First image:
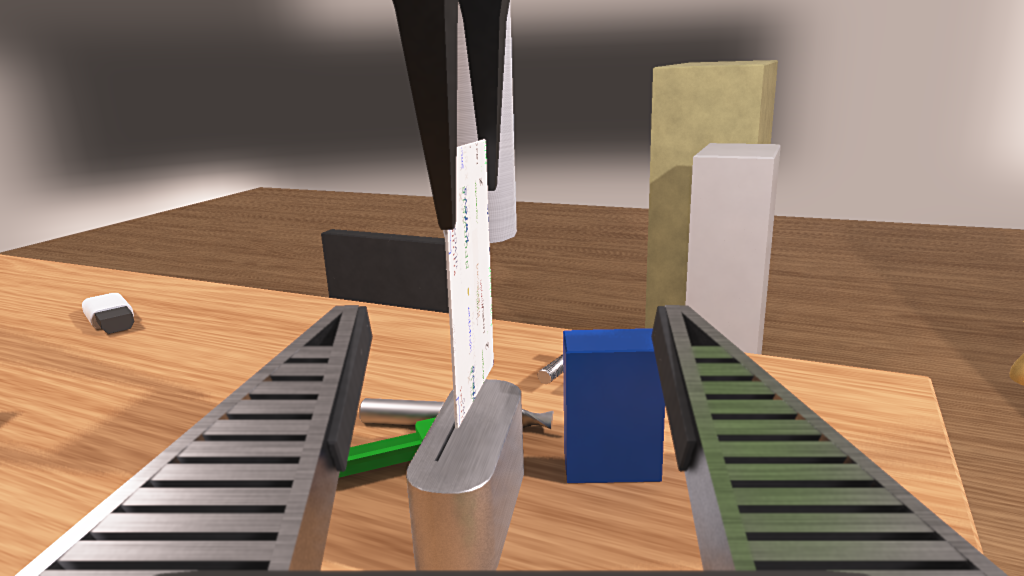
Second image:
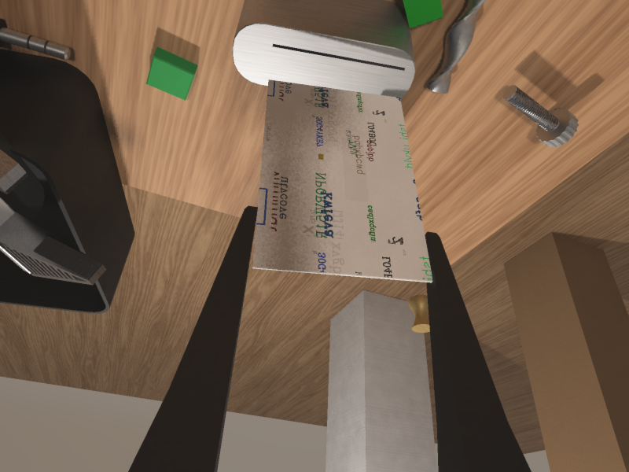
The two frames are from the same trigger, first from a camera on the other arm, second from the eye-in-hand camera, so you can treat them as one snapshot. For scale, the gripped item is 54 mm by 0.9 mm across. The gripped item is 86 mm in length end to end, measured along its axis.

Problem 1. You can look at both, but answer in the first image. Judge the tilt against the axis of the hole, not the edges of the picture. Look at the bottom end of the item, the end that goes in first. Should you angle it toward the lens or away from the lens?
away
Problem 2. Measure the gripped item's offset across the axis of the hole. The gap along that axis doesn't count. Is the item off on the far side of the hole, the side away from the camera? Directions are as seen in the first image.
No
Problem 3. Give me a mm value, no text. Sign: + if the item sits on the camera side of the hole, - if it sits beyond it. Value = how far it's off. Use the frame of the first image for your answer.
2.0
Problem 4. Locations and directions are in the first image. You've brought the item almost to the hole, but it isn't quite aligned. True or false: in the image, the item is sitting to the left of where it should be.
False
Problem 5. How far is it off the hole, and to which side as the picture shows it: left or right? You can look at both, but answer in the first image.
7.3 mm to the right
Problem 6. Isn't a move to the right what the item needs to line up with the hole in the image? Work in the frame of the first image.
No
